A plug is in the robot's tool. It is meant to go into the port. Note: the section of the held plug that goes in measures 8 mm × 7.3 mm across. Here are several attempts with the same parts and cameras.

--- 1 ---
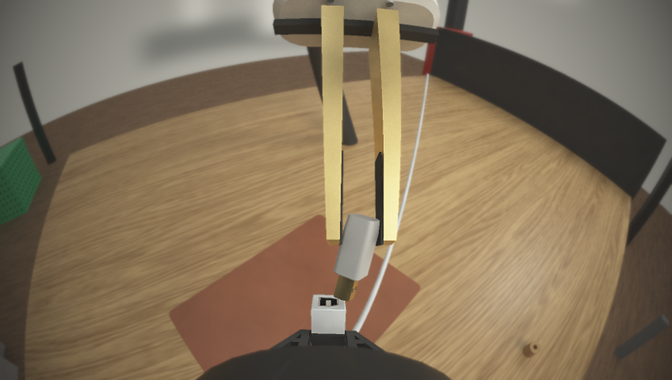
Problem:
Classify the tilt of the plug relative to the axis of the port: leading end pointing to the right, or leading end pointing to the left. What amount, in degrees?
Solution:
12° left

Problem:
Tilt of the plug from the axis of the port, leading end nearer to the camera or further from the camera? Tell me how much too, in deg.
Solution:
0°

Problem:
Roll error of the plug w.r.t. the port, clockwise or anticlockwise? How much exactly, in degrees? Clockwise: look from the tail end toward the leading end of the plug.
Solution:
29° clockwise

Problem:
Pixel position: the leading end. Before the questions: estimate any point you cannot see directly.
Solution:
(344, 297)

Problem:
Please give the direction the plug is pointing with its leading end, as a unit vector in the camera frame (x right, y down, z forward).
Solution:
[-0.23, 0.97, 0.05]

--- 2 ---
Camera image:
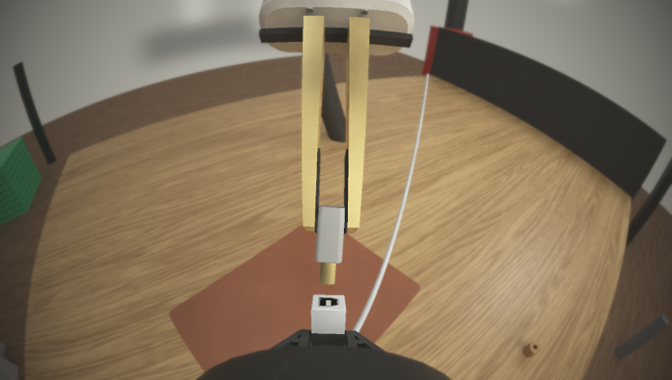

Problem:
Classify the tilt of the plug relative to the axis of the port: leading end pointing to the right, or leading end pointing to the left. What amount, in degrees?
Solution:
2° left

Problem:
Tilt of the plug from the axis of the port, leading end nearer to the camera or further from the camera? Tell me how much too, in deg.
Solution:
2° nearer

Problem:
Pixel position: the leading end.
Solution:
(327, 282)

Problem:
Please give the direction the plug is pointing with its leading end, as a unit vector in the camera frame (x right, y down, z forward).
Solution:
[-0.07, 1.00, 0.02]

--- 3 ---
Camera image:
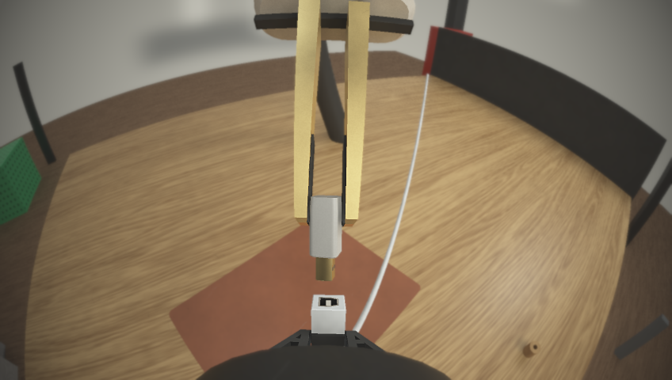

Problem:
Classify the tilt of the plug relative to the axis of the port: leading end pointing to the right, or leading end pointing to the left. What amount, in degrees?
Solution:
1° right

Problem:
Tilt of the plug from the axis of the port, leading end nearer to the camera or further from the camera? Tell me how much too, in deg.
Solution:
0°

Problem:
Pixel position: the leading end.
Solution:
(325, 278)

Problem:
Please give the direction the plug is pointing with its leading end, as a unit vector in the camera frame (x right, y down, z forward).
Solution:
[-0.01, 1.00, 0.05]

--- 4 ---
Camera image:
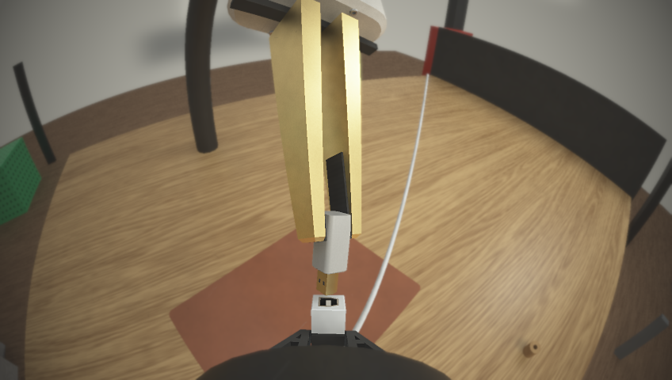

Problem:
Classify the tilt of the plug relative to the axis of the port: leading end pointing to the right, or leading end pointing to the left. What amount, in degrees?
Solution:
3° left

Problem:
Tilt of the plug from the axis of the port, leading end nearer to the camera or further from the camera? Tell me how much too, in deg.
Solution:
0°

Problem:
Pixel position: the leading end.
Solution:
(327, 291)

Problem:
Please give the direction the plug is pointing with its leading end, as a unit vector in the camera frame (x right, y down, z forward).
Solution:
[-0.09, 0.99, 0.06]

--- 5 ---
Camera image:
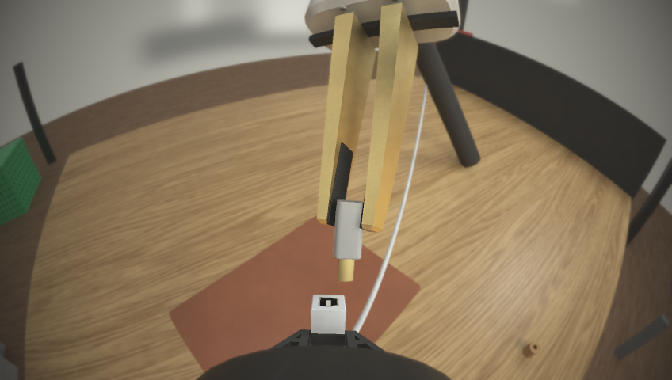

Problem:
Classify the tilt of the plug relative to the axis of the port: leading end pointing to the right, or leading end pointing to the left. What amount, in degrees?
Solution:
2° left

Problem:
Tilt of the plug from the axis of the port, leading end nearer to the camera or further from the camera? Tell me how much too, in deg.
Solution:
2° nearer

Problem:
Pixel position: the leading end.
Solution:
(344, 278)

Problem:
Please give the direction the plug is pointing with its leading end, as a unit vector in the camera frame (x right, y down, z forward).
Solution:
[-0.06, 1.00, 0.03]

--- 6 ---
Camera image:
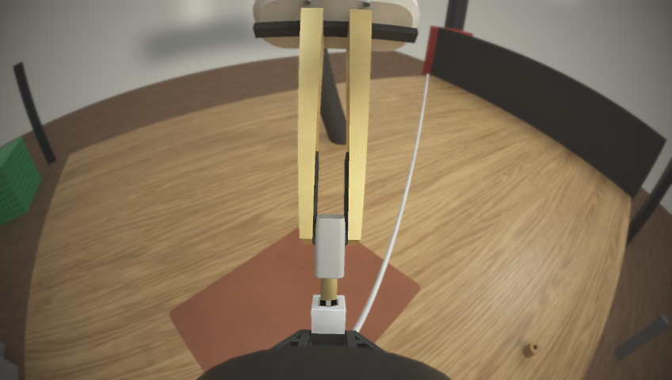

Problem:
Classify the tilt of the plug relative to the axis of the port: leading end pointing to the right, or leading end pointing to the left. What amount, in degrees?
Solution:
0°

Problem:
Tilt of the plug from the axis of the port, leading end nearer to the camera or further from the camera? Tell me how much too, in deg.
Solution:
0°

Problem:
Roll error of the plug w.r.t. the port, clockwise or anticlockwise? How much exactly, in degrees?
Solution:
0°

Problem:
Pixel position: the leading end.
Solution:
(328, 297)

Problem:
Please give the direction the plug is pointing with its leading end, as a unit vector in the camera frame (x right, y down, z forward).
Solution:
[-0.03, 1.00, 0.06]

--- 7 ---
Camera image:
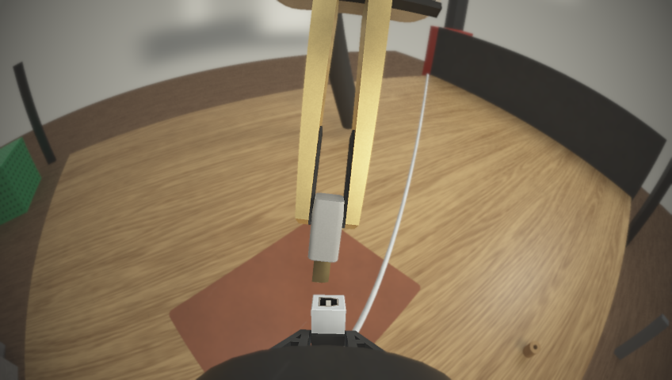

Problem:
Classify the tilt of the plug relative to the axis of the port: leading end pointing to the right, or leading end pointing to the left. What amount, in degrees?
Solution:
5° left

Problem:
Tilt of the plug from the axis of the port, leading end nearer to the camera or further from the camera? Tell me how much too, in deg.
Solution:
9° further

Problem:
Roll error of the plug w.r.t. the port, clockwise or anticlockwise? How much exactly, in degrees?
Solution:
0°

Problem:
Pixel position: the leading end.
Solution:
(320, 278)

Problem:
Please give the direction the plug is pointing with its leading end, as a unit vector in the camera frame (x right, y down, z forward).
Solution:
[-0.12, 0.97, 0.20]

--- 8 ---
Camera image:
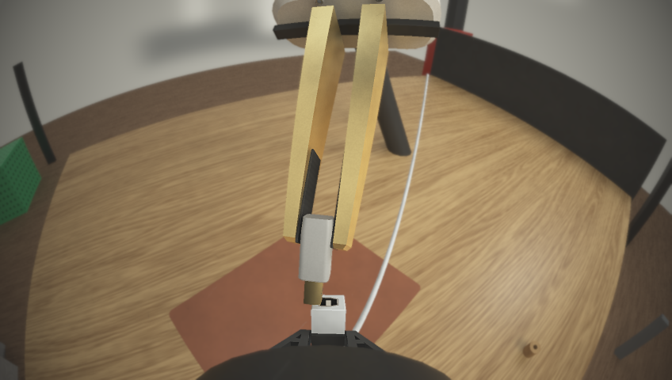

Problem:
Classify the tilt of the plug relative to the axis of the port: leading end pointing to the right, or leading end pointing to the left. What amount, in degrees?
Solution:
3° left

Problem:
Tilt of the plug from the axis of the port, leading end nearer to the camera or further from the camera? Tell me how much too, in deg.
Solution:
1° nearer

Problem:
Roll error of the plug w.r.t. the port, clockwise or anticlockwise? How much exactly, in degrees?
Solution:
5° clockwise

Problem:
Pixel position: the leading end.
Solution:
(313, 301)

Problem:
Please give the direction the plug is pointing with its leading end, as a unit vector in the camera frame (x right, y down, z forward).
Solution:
[-0.08, 1.00, 0.04]
